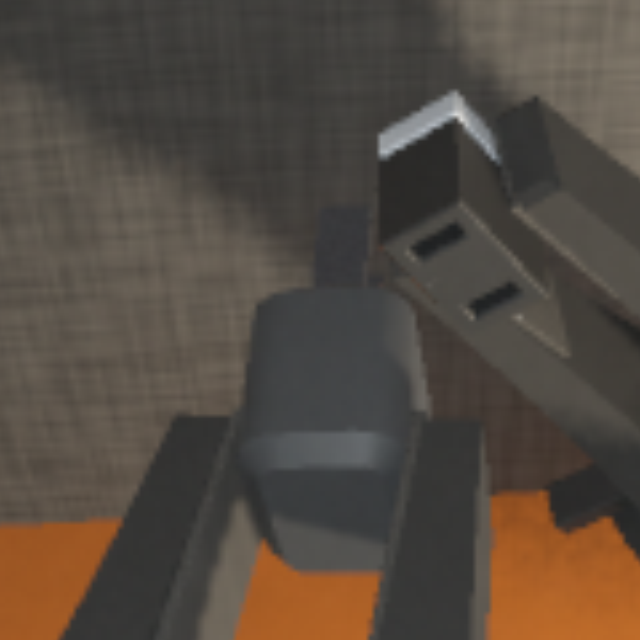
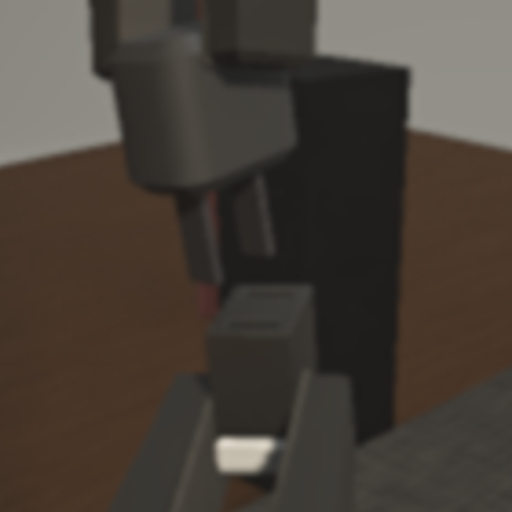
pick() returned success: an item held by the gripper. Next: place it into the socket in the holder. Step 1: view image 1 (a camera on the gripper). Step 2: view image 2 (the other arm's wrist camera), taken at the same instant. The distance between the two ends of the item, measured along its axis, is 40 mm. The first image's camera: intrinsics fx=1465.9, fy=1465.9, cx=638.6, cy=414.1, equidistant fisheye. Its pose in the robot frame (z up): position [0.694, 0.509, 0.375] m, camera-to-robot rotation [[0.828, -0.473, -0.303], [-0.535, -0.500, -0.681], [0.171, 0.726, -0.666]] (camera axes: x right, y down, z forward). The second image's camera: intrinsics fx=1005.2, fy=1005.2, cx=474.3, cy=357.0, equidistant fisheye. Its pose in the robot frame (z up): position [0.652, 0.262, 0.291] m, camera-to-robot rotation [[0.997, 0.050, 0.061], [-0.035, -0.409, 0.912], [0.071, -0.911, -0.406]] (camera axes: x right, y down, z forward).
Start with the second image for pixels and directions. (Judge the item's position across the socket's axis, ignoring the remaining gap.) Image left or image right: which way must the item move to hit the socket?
Image right
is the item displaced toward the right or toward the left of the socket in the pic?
toward the left
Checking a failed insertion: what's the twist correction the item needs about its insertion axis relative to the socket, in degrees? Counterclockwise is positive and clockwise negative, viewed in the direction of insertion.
30°
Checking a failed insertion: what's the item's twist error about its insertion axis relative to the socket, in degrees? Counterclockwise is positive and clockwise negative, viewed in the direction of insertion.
-30°
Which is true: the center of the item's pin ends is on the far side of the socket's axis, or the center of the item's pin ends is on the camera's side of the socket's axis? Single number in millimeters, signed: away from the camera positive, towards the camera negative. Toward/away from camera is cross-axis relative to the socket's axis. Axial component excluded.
15.1
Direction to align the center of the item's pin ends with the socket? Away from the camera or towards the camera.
towards
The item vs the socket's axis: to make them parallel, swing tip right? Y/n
no
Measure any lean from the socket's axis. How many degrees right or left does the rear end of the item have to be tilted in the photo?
6° right.
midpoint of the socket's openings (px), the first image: (465, 272)
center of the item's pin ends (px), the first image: (352, 243)
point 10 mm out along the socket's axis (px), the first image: (468, 328)
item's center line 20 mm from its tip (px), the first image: (342, 371)
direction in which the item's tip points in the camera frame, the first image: [-0.06, -0.81, 0.58]
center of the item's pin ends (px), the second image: (233, 268)
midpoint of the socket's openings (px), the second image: (260, 306)
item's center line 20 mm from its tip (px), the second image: (213, 152)
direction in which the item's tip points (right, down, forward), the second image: [0.08, 0.89, 0.45]
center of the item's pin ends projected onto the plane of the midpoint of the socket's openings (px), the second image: (233, 276)
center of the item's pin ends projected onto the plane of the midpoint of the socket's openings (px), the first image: (353, 236)
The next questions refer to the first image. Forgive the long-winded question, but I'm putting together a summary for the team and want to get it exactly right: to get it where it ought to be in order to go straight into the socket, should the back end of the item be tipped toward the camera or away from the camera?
Toward
